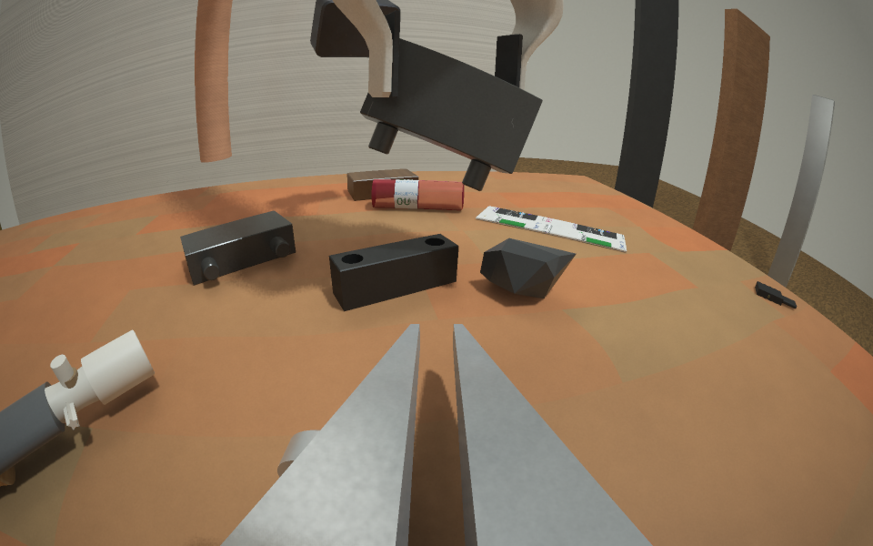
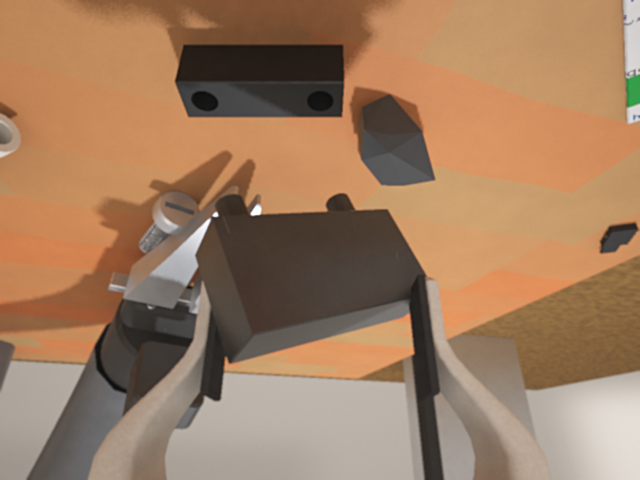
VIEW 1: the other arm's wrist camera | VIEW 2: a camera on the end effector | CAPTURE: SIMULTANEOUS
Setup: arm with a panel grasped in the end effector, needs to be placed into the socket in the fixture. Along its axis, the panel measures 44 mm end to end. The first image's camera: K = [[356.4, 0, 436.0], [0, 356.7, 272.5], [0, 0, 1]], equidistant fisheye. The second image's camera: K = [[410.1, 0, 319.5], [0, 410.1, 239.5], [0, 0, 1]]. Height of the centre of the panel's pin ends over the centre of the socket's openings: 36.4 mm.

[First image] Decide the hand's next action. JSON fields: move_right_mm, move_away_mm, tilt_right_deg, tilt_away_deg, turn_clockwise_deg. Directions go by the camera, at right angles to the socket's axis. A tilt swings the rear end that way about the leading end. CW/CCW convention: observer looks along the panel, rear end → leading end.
{"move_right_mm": -11.8, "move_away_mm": 2.3, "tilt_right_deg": -20, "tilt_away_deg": -11, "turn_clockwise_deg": -29}
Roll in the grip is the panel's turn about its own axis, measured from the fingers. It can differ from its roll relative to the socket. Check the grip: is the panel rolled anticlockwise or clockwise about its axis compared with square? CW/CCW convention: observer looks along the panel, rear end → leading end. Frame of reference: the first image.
Clockwise
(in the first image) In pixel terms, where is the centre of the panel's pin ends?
[425, 169]
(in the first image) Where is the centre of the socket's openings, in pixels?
[395, 249]
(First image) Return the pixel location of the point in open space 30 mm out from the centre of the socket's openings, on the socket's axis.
[395, 182]
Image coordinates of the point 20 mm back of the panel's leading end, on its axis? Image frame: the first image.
[444, 123]
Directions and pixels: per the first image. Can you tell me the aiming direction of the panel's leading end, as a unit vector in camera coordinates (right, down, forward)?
[-0.37, 0.89, 0.25]
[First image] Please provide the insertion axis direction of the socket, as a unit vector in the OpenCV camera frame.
[-0.04, 0.88, 0.47]
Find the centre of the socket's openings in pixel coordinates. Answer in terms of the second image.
[262, 101]
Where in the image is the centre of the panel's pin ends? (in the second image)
[287, 201]
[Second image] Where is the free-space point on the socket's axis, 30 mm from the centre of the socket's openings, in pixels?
[256, 170]
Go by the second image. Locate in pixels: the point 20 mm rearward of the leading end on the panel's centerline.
[310, 252]
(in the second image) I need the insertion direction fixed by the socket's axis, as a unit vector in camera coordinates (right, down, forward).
[0.00, -0.88, 0.47]
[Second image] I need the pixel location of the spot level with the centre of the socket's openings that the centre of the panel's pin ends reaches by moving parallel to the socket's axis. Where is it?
[291, 117]
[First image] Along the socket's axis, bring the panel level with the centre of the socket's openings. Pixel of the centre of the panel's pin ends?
[422, 252]
